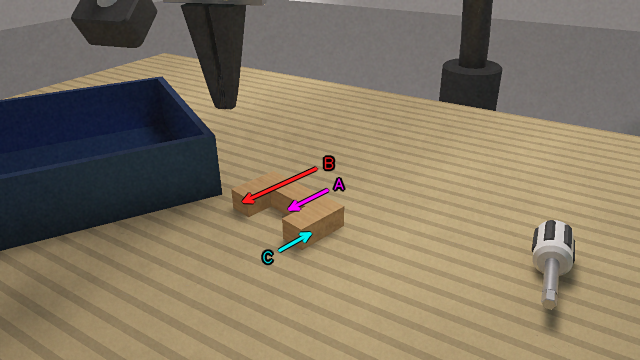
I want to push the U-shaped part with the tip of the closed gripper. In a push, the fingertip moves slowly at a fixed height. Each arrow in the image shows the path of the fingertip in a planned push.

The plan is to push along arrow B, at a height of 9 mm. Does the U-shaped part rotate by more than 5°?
Yes.
